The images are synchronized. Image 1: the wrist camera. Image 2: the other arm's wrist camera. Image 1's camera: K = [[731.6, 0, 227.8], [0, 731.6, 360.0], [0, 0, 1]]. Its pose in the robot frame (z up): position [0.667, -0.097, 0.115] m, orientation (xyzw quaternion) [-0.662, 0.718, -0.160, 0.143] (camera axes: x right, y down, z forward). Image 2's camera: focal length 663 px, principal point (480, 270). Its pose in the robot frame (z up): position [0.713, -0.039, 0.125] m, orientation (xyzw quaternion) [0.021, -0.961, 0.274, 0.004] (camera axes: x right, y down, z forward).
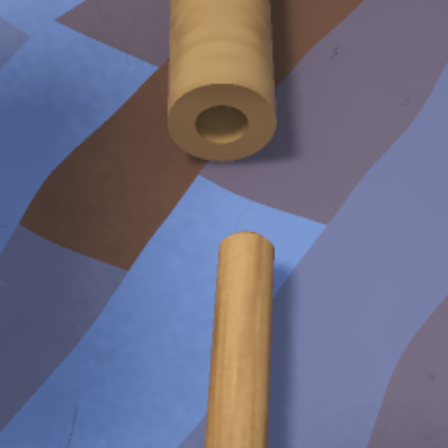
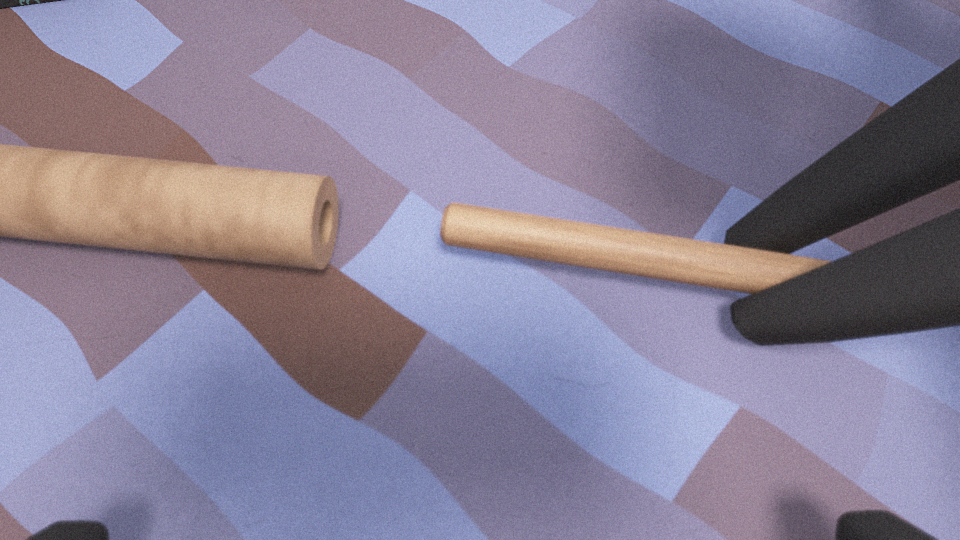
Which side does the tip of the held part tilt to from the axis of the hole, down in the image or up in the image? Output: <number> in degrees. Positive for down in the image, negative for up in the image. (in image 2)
-3
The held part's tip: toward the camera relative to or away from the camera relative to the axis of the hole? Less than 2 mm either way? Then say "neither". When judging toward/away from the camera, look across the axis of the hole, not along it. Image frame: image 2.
away
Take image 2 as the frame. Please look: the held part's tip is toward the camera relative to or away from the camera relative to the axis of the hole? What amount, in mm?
away, 2.7 mm
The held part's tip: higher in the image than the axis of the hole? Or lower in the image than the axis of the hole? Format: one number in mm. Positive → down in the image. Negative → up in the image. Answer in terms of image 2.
-2.0
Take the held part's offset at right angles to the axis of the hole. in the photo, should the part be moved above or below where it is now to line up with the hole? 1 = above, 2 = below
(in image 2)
2
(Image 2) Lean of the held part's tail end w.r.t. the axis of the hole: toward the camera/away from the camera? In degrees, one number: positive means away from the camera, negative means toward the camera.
-2
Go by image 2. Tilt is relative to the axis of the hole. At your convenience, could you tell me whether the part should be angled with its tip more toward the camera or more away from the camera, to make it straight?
Toward
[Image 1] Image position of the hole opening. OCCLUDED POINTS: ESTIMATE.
(221, 124)
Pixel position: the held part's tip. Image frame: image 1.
(247, 242)
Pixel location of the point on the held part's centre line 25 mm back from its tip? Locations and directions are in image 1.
(237, 422)
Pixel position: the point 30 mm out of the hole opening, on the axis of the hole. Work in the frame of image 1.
(223, 312)
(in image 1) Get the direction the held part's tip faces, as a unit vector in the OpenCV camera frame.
[0.06, -0.91, 0.42]
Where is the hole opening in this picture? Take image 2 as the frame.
(325, 222)
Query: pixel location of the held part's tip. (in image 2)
(443, 222)
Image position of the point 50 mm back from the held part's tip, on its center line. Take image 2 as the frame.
(747, 270)
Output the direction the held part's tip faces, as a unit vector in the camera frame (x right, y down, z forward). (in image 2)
[-0.98, -0.16, 0.08]
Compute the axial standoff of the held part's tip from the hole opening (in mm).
19.0 mm
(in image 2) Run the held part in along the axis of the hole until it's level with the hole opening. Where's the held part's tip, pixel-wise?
(331, 211)
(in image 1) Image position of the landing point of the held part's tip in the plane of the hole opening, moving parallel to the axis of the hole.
(243, 130)
